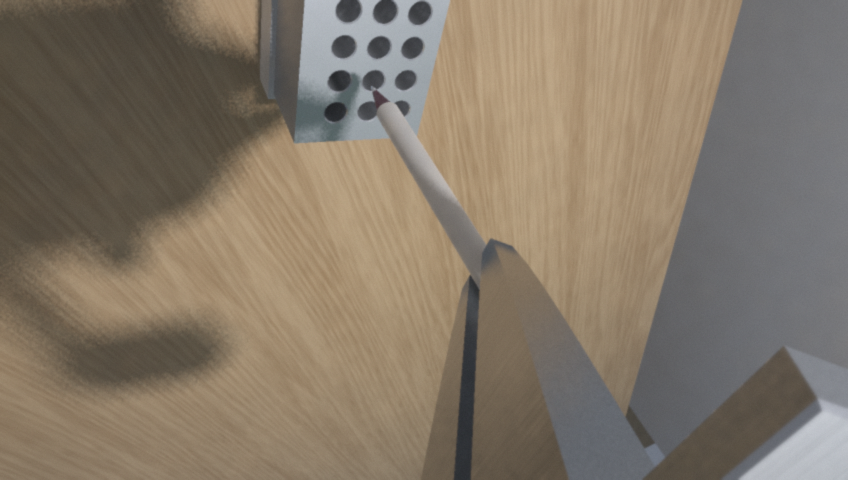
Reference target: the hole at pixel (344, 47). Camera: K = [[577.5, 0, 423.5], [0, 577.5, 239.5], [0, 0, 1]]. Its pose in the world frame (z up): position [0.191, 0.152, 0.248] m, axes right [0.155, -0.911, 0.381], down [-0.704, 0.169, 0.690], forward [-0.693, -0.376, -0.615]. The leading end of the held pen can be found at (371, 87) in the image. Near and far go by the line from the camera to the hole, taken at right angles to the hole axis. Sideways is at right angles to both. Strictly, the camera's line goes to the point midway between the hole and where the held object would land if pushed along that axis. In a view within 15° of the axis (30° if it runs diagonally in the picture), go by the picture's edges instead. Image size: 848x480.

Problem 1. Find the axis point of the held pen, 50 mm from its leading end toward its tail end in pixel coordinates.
(424, 171)
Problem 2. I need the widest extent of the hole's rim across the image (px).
25 px
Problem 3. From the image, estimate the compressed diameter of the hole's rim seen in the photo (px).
22 px
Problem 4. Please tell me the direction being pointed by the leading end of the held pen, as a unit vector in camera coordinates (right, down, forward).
[-0.38, -0.69, 0.62]
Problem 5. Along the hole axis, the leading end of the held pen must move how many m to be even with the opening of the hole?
0.0170 m
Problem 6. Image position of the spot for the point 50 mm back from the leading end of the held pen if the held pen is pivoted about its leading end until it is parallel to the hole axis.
(424, 171)
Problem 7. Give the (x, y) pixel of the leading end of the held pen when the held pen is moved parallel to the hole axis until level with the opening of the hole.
(357, 63)
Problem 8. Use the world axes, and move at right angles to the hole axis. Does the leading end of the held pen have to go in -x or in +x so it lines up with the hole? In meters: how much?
+x, 0.0067 m
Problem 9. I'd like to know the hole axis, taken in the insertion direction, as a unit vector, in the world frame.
[0.00, 0.00, -1.00]
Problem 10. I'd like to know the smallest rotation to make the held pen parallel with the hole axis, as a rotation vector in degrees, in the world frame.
[0, 0, 0]
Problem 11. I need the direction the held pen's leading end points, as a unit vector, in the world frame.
[0.00, 0.00, -1.00]
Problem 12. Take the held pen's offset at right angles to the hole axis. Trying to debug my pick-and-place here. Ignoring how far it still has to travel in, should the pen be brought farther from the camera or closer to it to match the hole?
Closer
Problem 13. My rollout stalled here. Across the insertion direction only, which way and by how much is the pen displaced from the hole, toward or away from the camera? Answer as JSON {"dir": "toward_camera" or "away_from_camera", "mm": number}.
{"dir": "away_from_camera", "mm": 8.7}
